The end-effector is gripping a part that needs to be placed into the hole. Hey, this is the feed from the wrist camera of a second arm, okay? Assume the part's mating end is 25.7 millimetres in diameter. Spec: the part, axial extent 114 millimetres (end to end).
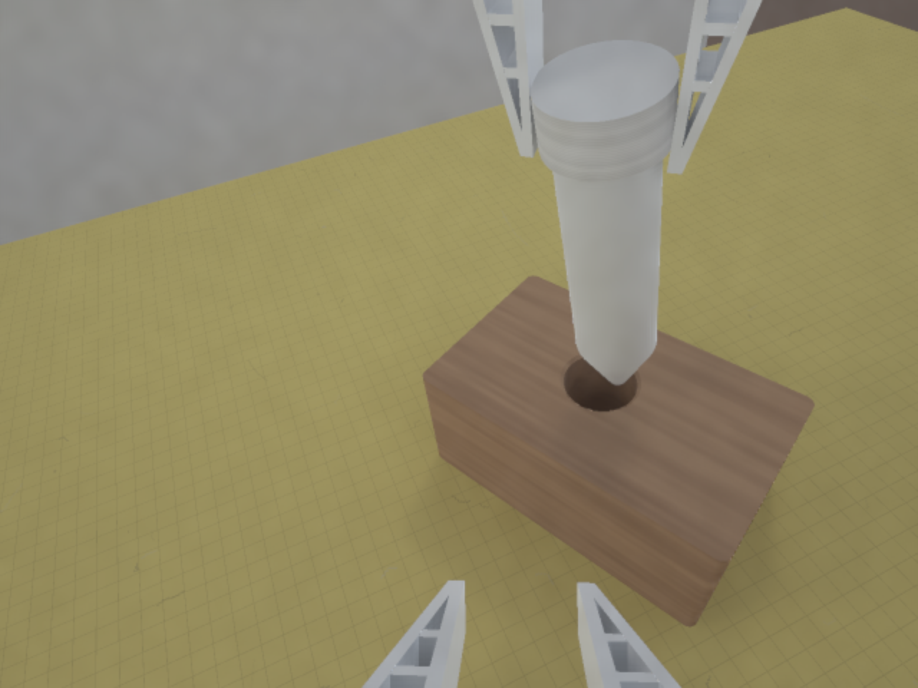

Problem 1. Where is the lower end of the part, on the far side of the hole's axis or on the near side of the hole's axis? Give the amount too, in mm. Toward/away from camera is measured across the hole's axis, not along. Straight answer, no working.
near side, 0.4 mm

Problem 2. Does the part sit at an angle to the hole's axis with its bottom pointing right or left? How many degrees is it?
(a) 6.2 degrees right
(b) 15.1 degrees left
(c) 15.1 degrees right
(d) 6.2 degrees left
a

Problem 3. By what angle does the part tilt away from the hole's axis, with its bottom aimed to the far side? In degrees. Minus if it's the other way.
7.5
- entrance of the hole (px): (600, 380)
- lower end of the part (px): (617, 377)
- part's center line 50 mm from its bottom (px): (612, 282)
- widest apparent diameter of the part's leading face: 18 px
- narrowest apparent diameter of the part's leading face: 15 px
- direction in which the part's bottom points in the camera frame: [0.22, 0.60, 0.77]
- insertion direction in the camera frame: [0.08, 0.69, 0.72]
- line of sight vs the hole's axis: 40.3 degrees
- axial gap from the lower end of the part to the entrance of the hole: 3.4 mm
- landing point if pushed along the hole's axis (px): (616, 383)
